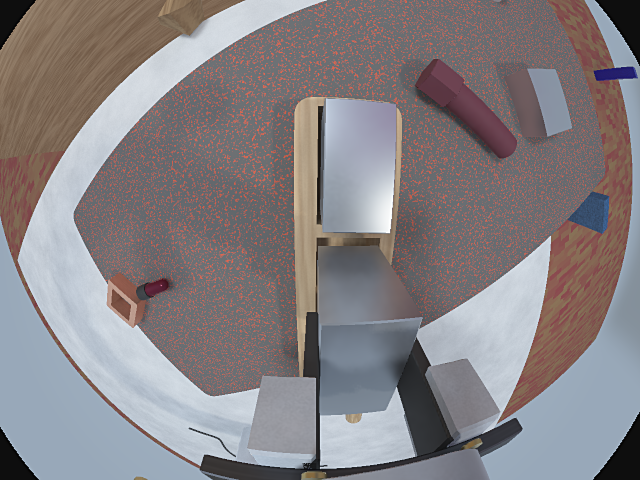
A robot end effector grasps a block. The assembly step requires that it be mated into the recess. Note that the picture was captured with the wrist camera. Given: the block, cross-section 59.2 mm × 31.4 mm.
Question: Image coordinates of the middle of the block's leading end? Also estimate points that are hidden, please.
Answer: (345, 293)
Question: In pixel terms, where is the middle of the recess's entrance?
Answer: (345, 287)
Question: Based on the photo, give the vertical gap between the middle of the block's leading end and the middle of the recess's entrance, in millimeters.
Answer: 9.8 mm
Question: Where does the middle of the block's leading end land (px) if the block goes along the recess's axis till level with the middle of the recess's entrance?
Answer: (343, 285)
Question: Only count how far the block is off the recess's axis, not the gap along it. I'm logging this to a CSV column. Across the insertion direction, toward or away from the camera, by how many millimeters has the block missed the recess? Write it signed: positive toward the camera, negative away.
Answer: 2.2
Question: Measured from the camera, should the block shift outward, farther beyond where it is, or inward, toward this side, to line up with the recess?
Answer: Outward
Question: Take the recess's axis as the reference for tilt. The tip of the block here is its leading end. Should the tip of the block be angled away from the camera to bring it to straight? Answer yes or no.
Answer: yes
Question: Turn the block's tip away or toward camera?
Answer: away
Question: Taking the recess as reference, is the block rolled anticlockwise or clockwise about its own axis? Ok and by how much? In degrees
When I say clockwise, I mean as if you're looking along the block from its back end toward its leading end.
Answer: Anticlockwise, 1°
